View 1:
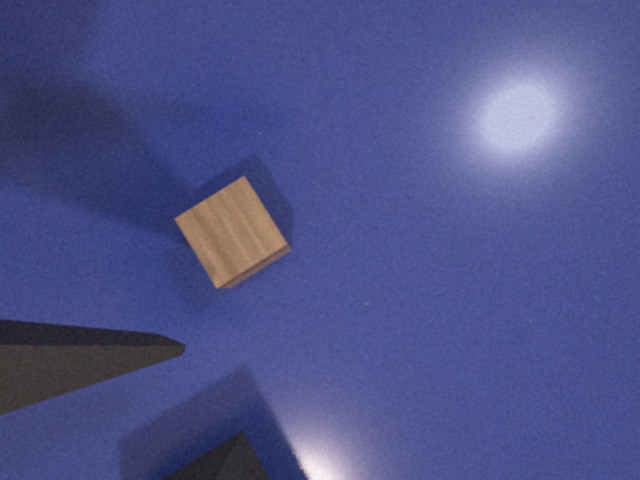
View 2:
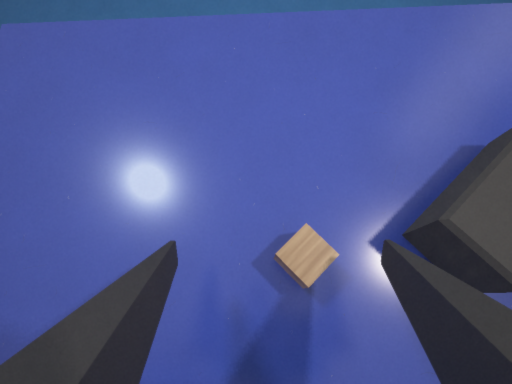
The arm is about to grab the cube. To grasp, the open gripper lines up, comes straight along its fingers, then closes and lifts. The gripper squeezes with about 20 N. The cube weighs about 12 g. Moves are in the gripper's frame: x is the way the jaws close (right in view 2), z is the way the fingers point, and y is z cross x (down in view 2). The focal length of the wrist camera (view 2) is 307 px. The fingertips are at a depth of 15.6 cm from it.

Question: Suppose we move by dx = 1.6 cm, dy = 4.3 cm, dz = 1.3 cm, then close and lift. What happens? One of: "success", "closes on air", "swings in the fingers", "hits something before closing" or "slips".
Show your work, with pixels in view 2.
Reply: Open fingertips: [216, 302] and [390, 301]
Their height above the table: 2.0 cm
Way in: clear.
Between the pads: nothing. They close 0.3 cm to the side of it.
Answer: closes on air
